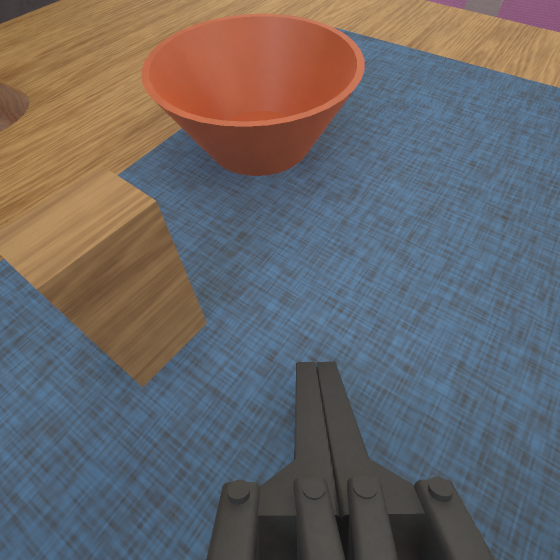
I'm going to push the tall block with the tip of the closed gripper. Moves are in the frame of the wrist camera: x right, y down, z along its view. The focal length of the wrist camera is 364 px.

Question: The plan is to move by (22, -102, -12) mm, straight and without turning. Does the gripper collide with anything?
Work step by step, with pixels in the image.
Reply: Path of the gripper's tip: (315, 383) to (389, 66)
Height above the table: 7 mm to 74 mm
Nothing is in the way.
Answer: No
